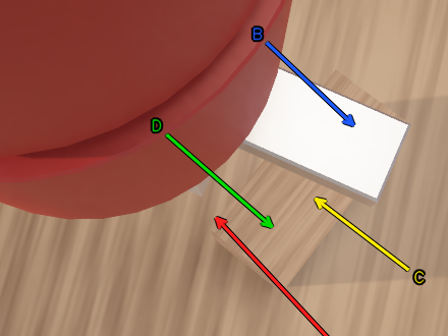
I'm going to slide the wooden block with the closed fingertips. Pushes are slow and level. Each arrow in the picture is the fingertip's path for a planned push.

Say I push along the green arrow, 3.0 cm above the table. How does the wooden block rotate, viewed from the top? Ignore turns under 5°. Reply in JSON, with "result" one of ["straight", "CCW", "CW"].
{"result": "CCW"}
